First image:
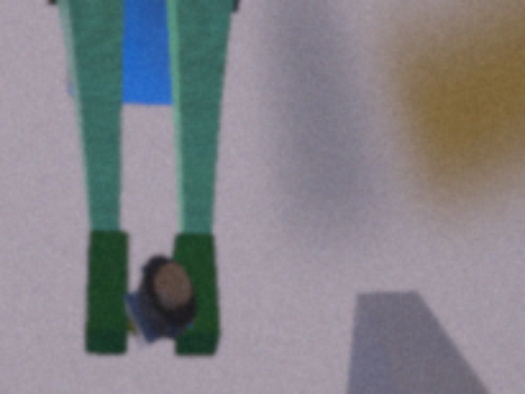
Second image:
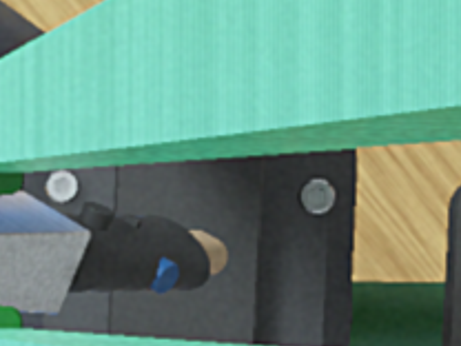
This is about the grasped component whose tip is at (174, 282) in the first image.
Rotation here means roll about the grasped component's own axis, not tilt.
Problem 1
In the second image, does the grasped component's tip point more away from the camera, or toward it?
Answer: away
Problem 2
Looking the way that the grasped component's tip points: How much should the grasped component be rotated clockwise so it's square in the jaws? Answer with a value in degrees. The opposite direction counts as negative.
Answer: -27
